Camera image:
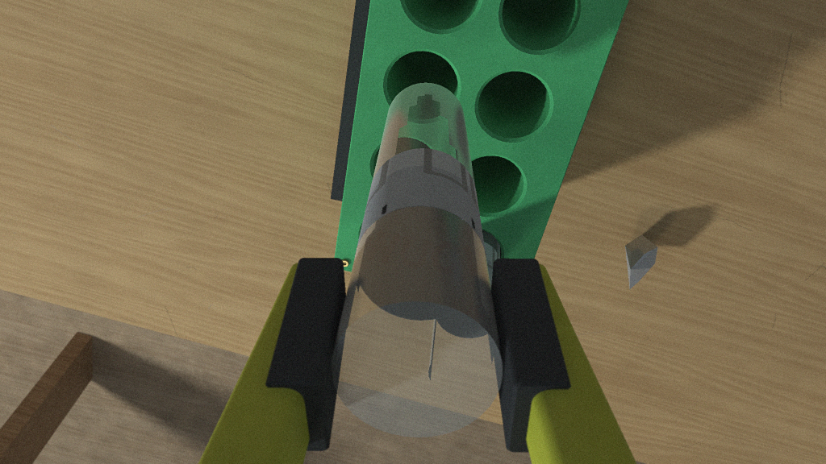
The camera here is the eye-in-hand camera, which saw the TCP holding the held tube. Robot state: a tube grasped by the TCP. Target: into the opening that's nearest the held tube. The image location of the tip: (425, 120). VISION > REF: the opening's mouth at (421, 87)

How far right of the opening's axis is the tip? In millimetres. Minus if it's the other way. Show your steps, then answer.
Tip at (425, 120), opening at (421, 87)
Gap along the axis ≈ 33.3 mm
Pushed straight in, it lands at (432, 87)
Its miss has a component of 10.3 px right
Scale that way ≈ 2.46 px/mm
Offset = 10.3 / 2.46 = 4.2 mm
So: 4.2
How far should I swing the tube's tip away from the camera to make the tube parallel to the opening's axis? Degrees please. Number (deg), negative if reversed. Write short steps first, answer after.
If it were straight, the tube would be seen about 24° from end-on
It's seen about 17° from end-on
Its back end leans 24 - 17 = 7° closer to the camera, so its tip points farther from the camera
So: -7
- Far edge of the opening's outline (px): (414, 119)
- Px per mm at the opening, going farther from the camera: 2.3
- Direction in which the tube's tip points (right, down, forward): [0.03, -0.45, 0.89]
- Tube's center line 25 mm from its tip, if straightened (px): (419, 151)
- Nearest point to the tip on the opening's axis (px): (414, 120)
